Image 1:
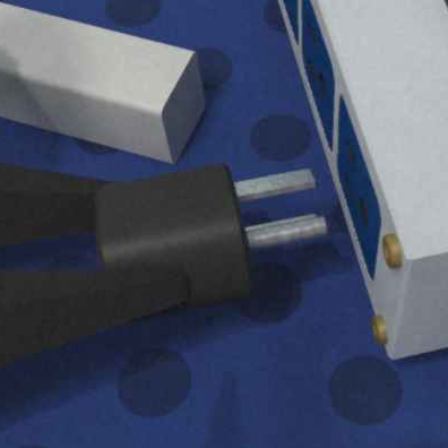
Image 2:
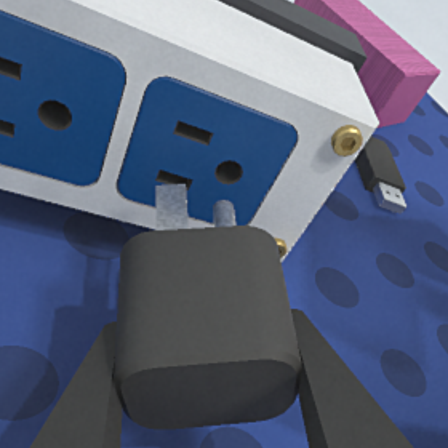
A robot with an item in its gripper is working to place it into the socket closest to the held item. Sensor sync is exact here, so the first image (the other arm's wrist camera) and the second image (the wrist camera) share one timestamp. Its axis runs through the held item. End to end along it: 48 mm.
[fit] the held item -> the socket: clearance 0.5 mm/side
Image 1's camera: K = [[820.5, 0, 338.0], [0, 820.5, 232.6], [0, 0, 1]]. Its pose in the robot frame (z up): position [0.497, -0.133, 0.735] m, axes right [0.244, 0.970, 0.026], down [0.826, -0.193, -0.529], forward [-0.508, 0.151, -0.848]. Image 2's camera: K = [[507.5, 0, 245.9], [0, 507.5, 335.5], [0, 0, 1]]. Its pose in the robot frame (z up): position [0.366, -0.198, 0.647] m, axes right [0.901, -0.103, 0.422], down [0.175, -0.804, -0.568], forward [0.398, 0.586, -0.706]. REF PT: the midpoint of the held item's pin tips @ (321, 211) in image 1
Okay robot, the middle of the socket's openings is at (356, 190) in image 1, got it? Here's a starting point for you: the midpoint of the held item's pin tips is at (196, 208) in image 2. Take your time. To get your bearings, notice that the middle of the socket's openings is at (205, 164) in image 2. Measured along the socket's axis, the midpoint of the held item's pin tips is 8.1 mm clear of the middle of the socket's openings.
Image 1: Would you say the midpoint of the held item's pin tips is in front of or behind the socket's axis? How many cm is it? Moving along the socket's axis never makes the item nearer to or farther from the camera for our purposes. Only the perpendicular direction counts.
Behind, 0.52 cm
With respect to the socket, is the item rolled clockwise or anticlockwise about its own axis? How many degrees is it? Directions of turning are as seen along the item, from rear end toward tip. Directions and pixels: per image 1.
Anticlockwise, 24°
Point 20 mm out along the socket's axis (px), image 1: (269, 207)
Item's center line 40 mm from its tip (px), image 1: (146, 246)
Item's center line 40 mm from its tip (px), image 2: (207, 356)
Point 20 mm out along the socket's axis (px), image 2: (210, 224)
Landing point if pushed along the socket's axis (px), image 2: (195, 185)
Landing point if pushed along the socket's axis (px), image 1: (355, 205)
